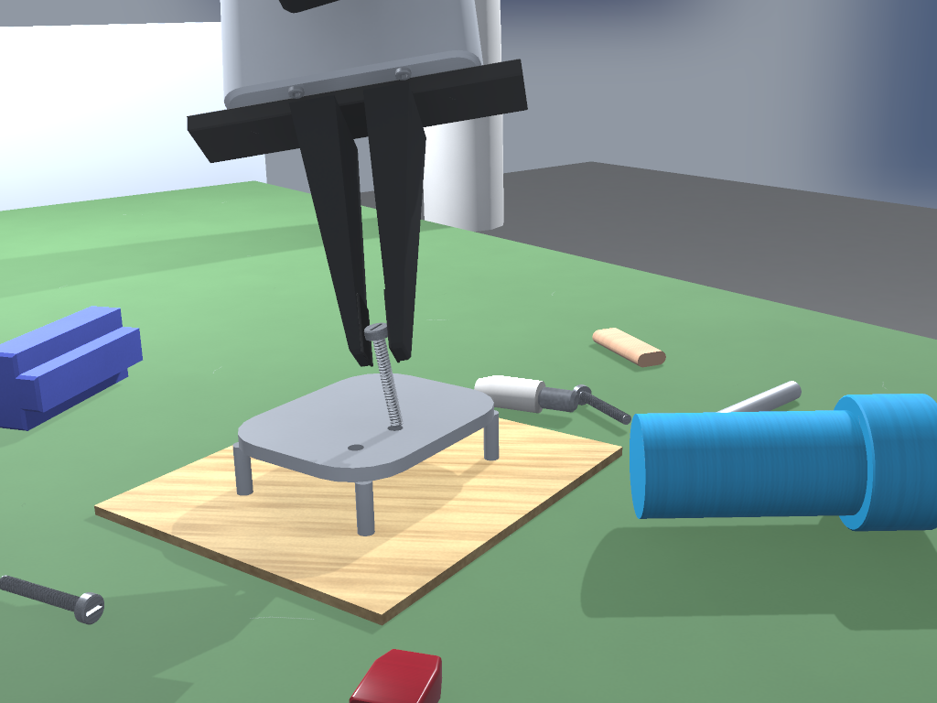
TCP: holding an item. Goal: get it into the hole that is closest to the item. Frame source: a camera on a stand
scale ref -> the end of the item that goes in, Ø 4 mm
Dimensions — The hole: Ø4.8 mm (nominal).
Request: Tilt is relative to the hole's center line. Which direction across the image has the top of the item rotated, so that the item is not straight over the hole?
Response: Left

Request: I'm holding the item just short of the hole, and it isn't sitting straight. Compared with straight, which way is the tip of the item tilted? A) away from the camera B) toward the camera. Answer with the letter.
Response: A
